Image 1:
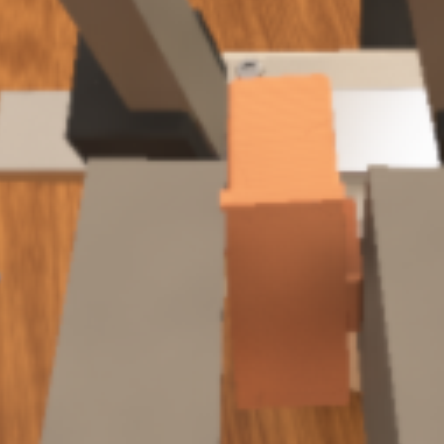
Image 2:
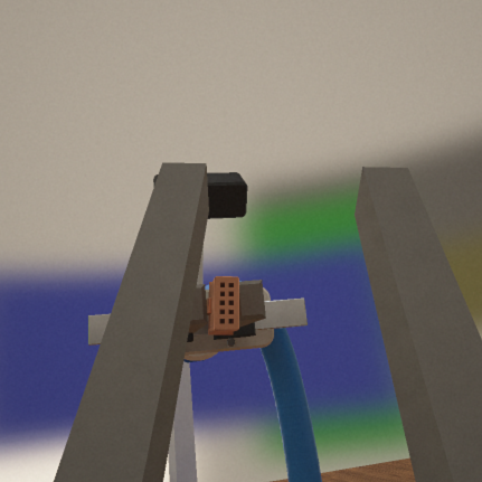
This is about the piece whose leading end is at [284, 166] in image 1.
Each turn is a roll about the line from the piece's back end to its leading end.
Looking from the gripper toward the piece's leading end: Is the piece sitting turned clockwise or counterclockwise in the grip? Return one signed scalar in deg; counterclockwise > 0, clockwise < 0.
+5

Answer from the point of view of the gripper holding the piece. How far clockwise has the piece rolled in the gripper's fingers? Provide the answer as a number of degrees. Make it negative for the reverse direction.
-5

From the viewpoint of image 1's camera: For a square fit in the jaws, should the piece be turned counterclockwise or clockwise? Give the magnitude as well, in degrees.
clockwise, 5°
